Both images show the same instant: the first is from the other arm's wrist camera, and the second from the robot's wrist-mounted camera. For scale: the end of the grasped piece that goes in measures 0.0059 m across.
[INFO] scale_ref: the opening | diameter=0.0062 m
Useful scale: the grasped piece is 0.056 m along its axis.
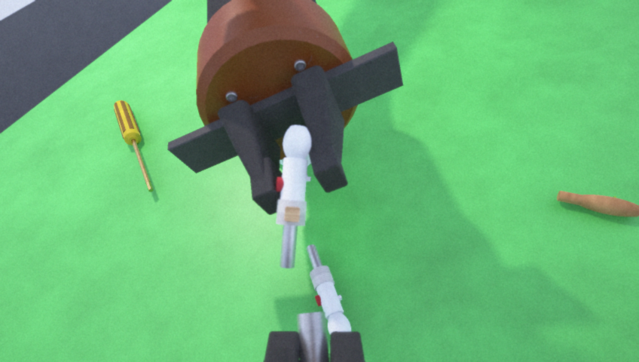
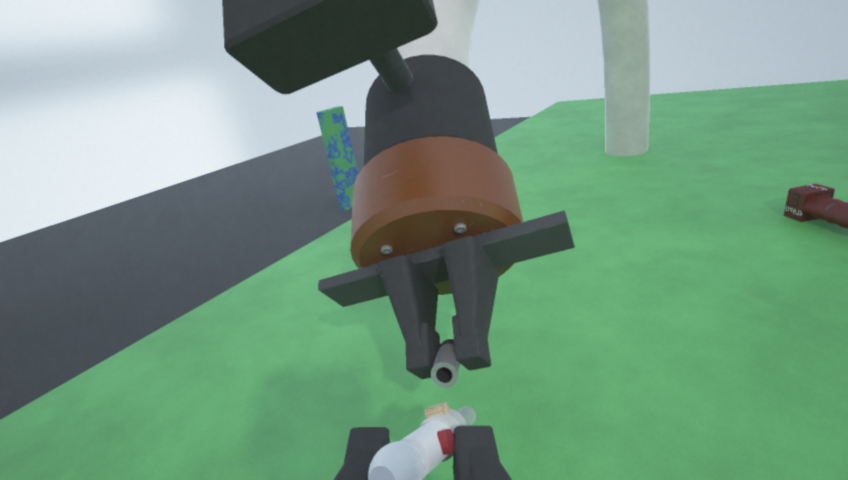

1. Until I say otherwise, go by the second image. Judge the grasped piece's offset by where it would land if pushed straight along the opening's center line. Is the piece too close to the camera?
No.

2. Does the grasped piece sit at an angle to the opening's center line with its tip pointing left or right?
Right

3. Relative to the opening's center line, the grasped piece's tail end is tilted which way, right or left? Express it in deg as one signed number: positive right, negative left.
-17

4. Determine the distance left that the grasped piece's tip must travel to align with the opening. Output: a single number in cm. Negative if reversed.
1.0

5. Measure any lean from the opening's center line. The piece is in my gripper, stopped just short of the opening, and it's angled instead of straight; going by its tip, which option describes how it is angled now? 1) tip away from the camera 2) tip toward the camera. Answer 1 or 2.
1

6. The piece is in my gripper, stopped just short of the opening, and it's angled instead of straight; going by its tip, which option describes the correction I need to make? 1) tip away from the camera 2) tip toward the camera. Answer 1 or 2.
2

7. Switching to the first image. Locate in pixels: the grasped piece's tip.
(287,267)

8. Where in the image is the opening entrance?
(310,313)

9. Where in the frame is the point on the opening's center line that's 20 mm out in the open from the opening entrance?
(306,255)

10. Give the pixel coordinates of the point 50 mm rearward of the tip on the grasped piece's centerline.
(297,141)

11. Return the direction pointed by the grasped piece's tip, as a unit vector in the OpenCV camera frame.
[-0.08, 0.99, -0.08]

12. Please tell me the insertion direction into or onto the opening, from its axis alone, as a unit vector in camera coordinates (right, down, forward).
[0.09, 0.92, -0.39]

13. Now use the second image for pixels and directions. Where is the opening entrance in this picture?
(444,375)

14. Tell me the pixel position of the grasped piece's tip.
(467,415)

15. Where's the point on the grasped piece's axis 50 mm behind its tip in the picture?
(395,472)

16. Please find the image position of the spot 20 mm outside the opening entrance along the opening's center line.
(436,403)

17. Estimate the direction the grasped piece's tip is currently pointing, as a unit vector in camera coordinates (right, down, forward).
[0.41, 0.12, 0.91]

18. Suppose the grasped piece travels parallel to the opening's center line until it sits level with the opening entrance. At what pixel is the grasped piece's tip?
(471,388)

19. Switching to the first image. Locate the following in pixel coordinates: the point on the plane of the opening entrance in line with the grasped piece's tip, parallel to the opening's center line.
(289,315)

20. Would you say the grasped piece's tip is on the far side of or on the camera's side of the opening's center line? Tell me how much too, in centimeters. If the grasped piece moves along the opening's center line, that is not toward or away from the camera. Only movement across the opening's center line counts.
Far side, 0.8 cm

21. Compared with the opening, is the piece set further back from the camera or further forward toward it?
Further back
